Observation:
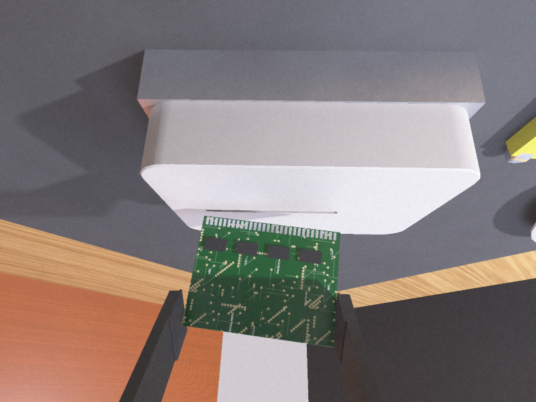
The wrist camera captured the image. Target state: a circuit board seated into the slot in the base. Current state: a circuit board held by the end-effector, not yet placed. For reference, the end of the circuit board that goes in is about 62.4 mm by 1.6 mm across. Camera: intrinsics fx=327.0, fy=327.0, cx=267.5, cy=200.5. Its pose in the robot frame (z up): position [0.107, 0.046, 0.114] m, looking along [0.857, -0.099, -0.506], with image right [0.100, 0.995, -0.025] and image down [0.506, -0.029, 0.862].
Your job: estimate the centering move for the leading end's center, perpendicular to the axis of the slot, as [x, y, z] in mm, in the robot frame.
[6.8, -0.9, -1.3]
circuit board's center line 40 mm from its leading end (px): [259, 316]
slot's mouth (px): [271, 211]
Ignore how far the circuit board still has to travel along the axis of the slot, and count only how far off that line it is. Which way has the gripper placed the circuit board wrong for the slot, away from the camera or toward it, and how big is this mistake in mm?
Toward the camera, 7.0 mm.
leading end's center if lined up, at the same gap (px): [270, 228]
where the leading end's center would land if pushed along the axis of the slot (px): [271, 207]
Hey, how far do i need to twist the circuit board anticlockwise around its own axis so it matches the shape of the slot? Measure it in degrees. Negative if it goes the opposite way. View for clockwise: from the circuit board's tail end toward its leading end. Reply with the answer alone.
0
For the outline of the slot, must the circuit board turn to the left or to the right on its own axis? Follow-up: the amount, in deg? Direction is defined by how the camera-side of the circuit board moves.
0°
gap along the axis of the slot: 8.2 mm
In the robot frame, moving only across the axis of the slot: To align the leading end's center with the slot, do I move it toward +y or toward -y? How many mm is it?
-y, 0.9 mm
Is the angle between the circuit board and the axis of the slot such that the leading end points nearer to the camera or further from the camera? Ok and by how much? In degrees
0°
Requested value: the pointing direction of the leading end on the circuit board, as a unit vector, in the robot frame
[-0.18, 0.13, -0.98]
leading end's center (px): [271, 224]
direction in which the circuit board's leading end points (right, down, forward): [0.13, -0.93, 0.33]
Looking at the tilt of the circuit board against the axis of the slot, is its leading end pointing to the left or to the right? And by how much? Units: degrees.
right, 6°
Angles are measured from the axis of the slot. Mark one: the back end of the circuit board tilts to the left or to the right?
left
